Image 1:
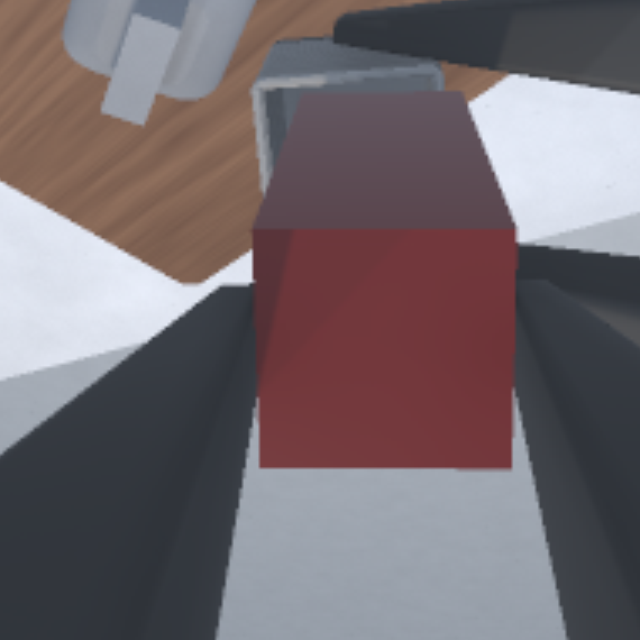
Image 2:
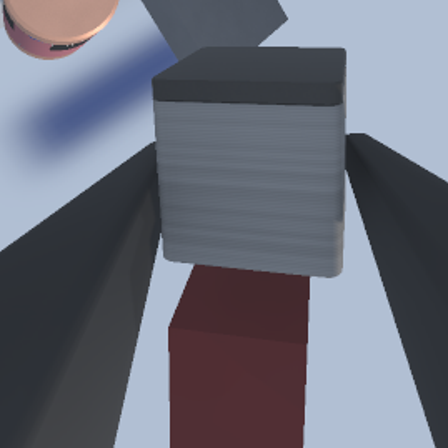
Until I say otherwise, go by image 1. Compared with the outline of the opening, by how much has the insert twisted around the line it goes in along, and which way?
Clockwise, 4°.
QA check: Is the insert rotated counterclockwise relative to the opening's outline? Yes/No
No
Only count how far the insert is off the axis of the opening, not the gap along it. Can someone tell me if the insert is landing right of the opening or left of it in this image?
It's landing right of it.
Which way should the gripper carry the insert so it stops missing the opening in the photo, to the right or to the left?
It should carry it to the left.
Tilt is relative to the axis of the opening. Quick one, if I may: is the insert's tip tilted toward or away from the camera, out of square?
Away
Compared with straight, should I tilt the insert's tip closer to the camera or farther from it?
Closer to the camera.
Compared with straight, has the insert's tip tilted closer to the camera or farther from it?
Farther from the camera.
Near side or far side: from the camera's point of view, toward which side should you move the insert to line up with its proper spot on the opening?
Far side
